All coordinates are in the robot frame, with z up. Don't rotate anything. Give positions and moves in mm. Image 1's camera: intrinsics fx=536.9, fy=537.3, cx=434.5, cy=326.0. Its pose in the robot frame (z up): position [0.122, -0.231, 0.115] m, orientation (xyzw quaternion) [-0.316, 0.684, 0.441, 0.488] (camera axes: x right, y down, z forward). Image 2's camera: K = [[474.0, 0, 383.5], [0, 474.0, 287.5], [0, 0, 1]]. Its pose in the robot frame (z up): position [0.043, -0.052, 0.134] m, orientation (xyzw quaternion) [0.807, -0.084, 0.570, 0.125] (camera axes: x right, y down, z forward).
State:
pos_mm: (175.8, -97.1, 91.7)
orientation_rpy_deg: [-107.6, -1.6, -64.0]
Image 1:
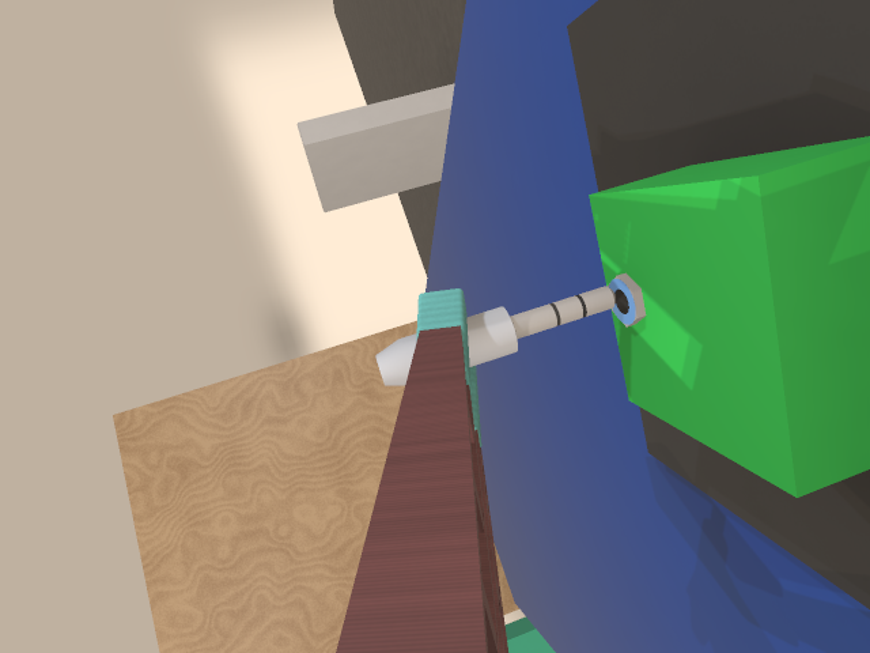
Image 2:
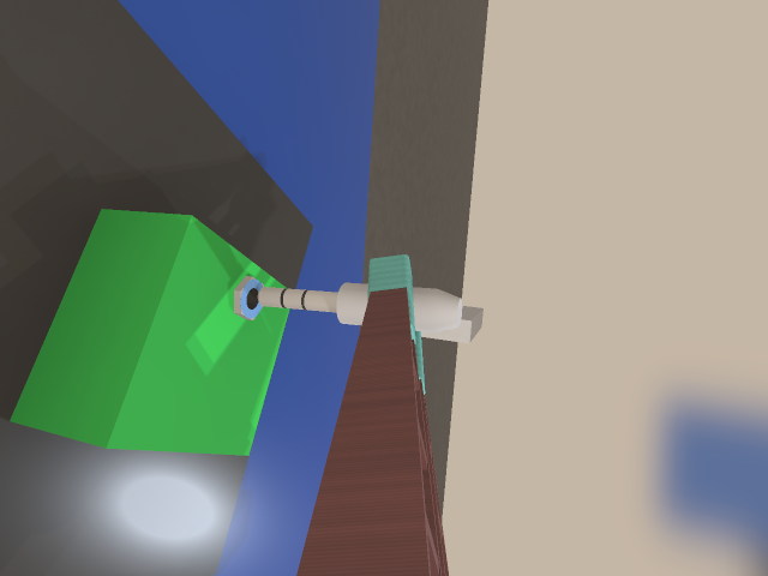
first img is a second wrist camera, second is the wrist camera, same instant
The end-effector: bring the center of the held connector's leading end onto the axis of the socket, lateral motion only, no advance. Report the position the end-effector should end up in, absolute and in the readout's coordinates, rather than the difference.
(173.3, -97.4, 91.7)
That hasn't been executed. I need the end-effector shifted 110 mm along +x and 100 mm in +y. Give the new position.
(285.8, 2.9, 91.7)
